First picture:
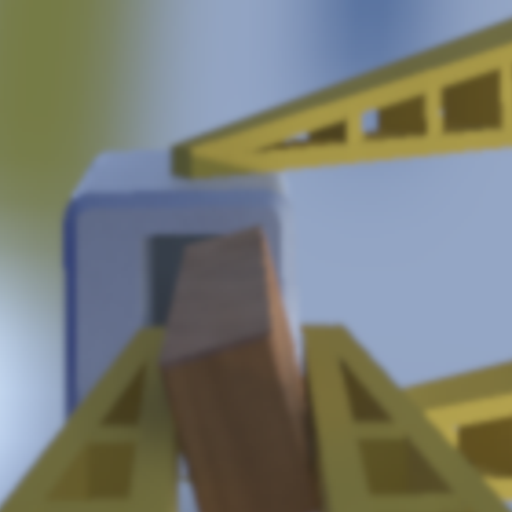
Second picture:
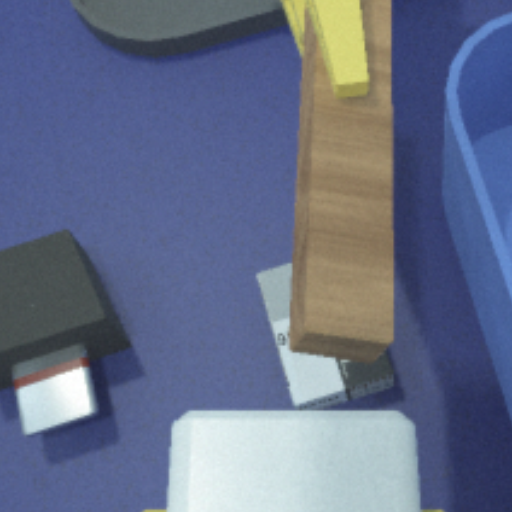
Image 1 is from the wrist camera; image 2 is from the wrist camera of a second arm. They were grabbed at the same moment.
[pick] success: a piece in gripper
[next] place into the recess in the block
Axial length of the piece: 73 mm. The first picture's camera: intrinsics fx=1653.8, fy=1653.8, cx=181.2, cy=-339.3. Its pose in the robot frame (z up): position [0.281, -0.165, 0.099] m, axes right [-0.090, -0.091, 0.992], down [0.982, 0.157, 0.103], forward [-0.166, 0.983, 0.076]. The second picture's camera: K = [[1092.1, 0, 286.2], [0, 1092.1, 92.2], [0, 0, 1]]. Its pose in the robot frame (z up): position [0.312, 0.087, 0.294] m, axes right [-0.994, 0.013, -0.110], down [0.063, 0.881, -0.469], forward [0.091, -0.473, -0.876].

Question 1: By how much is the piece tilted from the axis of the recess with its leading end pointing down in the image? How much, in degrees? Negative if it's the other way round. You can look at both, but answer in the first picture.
3
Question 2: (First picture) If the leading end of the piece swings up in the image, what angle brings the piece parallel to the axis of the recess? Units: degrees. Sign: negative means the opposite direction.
3
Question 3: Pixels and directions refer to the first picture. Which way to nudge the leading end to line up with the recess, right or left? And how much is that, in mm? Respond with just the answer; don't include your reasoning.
left, 4.5 mm
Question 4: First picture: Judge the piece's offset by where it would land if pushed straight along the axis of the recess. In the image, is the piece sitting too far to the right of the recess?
Yes
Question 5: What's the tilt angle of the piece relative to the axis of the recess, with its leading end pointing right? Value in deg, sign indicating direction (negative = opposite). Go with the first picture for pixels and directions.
1
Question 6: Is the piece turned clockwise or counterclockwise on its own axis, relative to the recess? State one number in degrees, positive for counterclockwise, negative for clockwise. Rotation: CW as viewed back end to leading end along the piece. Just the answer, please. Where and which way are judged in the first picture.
15
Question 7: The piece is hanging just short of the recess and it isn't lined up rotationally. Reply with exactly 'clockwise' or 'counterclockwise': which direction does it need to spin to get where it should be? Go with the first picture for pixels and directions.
clockwise
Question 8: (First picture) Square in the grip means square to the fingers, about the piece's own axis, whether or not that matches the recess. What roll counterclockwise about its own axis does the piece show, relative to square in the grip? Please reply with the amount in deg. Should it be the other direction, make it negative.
15
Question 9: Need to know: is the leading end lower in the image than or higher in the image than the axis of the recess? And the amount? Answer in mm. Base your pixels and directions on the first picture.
higher, 5.3 mm
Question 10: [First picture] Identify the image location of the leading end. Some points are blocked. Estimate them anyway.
[240, 293]
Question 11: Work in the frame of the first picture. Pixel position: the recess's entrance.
[204, 317]
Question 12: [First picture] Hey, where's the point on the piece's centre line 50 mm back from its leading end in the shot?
[240, 379]
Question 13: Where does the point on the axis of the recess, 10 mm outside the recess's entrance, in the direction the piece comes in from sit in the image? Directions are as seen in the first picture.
[203, 335]
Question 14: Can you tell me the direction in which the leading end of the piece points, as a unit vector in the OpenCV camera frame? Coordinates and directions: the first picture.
[0.03, 0.21, 0.98]
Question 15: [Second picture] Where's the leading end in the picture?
[340, 348]
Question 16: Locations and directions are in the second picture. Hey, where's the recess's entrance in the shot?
[306, 432]
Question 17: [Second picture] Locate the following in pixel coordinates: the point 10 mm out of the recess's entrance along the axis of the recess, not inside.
[306, 368]
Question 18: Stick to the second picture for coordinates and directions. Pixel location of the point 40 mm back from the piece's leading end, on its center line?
[344, 130]
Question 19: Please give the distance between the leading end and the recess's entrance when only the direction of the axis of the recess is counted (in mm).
11.5 mm
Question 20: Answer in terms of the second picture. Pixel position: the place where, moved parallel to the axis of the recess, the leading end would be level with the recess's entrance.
[342, 422]
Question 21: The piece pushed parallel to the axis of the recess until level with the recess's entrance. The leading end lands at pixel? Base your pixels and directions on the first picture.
[239, 274]
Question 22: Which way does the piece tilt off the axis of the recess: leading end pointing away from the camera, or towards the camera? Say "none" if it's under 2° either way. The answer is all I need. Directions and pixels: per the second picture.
none
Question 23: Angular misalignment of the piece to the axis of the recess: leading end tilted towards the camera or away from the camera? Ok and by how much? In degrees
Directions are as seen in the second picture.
towards, 1°
